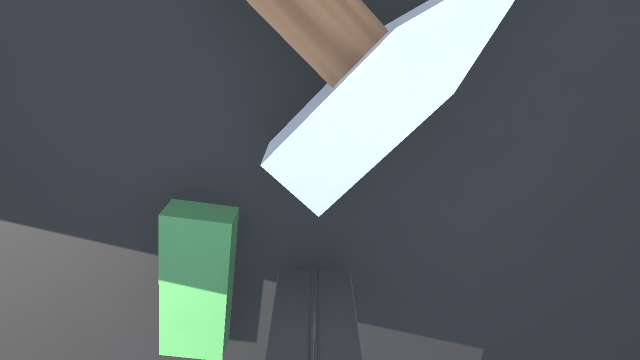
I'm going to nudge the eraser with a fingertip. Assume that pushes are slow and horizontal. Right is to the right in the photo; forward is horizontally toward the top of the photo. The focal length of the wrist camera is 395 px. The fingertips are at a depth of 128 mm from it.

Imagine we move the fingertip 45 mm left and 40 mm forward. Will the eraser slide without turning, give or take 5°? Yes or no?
No
